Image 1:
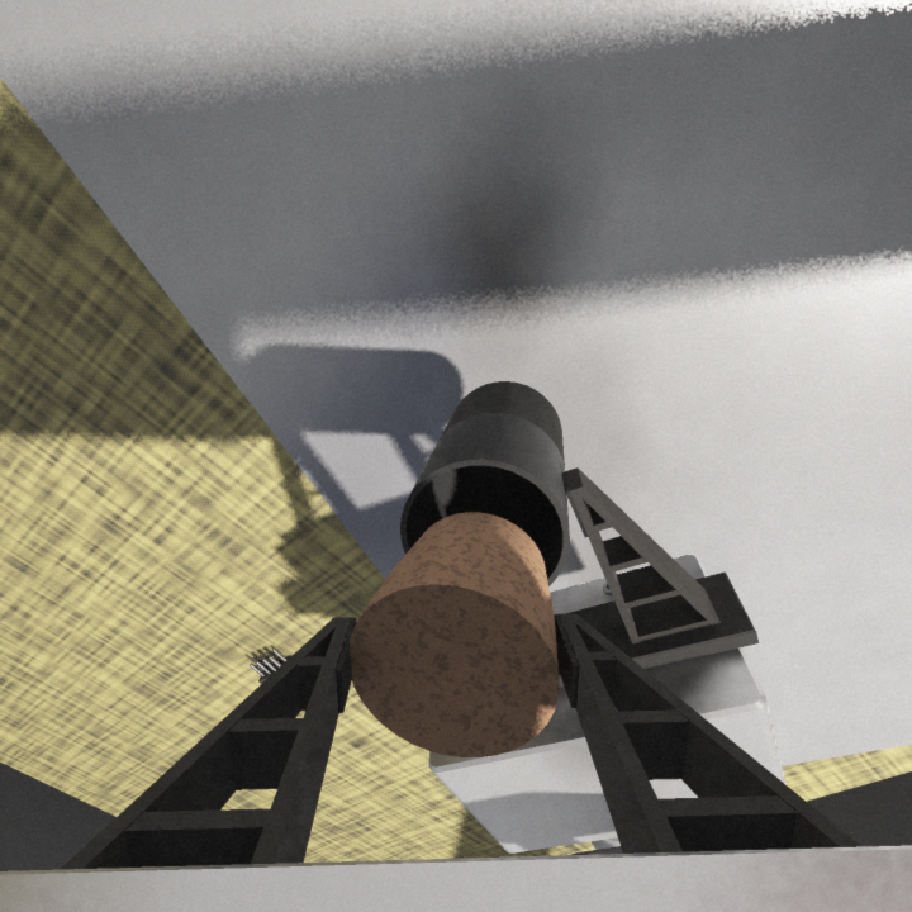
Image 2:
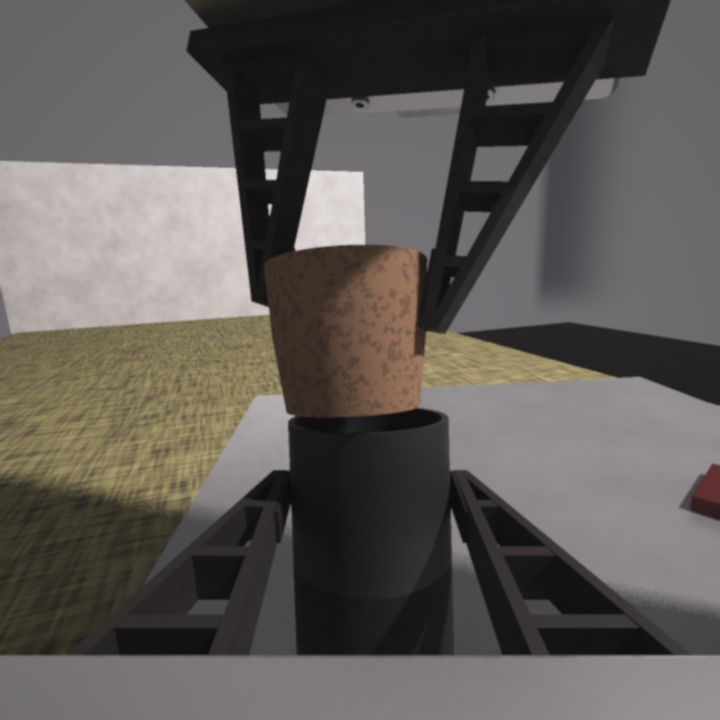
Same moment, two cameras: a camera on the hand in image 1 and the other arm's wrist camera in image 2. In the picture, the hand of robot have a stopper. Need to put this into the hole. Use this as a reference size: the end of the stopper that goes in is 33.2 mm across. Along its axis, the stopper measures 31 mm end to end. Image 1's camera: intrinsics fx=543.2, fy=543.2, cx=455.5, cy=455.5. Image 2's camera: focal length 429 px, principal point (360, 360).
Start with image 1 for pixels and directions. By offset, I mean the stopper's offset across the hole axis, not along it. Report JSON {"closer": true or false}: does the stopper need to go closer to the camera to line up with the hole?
{"closer": true}
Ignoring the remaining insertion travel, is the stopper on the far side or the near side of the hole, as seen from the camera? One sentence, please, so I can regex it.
It is on the far side.
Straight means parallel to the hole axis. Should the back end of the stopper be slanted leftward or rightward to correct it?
It should be slanted rightward.
